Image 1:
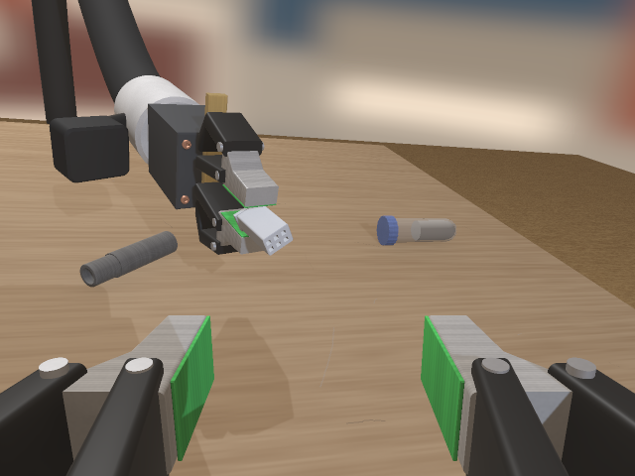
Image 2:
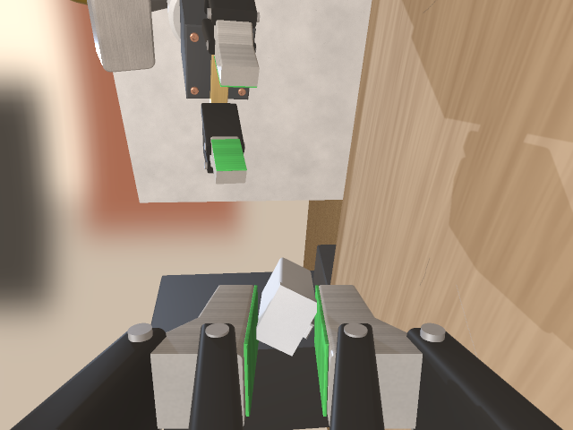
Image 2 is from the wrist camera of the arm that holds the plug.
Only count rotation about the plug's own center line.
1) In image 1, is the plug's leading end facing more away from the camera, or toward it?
Toward
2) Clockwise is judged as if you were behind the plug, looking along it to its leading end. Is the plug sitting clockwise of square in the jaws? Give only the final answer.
Yes
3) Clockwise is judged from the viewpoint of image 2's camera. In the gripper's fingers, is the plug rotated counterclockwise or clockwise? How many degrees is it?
Clockwise, 27.3°
